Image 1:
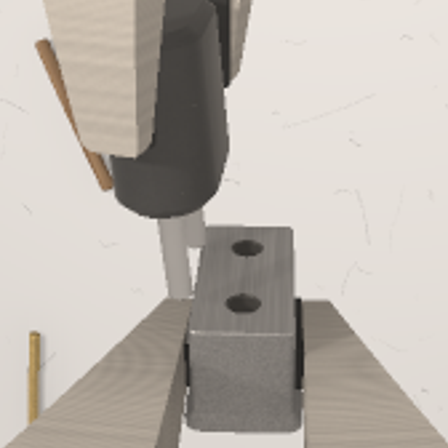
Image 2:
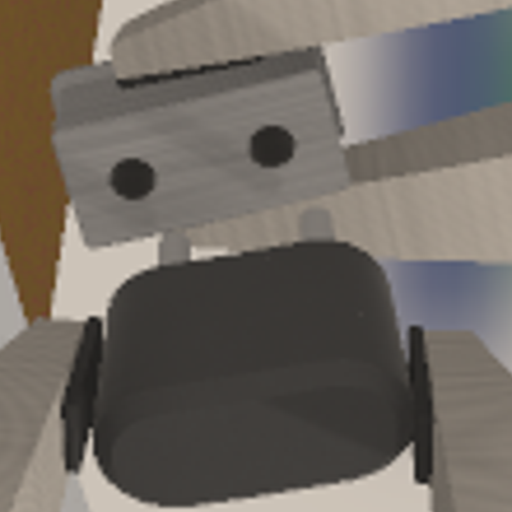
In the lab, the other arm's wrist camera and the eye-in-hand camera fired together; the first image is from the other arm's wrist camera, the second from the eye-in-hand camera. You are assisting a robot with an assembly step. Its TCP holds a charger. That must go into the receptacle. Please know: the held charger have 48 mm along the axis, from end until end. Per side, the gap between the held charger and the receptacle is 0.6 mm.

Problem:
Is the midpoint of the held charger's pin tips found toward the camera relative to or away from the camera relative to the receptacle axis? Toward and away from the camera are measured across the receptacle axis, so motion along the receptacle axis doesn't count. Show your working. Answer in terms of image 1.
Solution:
Image 1: leading end at (189, 268), receptacle at (245, 274)
Image 2: leading end at (245, 232), receptacle at (202, 163)
Let g be the gap along the axis, d the offset away from image 1's camera, and s the offset to the right in image 1
s ≈ -10.2 mm
In image 1 it looks 1.0 mm out along the axis: 0.83 g + 0.56 d + 0.02 s = 1.0
In image 2 it looks 4.9 mm across the axis (right is positive): -0.97 d - 0.26 s = 4.9
Solving: g = 3.0 mm, d = -2.3 mm
Answer: Toward
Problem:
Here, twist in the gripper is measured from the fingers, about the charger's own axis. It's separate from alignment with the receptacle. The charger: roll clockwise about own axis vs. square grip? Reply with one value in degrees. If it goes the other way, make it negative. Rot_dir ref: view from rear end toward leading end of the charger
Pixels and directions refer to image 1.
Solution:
-12
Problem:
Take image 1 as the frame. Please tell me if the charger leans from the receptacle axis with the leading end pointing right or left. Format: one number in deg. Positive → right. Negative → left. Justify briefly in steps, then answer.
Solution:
Leading end at (189, 268)
30 mm back along its center line: (169, 117)
If it were straight, that would be at (183, 121)
The difference has a component of 14.7 px left
At about 5.9 px/mm, that's 14.7 / 5.9 = 2.5 mm
Its rear end leans asin(2.5 / 30) = 5° that way, so its leading end points right
Answer: 5
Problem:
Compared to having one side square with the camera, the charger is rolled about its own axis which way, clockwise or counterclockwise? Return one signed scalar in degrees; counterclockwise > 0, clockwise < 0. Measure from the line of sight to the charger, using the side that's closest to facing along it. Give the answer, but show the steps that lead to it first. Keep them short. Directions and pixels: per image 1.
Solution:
Across its leading end, its midline runs from (177, 268) to (200, 268)
Square to the camera, that would run from (177, 270) to (200, 267)
So it's rolled about 12° clockwise
Answer: -12
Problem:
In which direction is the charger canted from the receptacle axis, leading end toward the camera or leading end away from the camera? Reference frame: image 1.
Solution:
Toward
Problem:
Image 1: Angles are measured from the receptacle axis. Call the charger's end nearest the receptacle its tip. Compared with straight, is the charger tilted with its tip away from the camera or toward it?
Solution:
It's tilted with its tip toward the camera.
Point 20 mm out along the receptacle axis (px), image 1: (244, 181)
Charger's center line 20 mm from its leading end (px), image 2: (248, 310)
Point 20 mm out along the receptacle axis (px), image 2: (207, 221)
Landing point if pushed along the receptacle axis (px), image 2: (243, 223)
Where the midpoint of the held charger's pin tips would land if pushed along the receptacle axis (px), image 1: (189, 282)
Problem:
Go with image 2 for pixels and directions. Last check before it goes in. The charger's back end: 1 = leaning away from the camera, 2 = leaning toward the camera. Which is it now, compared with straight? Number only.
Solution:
1
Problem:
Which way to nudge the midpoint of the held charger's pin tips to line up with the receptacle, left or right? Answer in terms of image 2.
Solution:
Left
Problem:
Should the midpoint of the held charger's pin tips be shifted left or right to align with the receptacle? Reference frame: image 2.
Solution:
Left
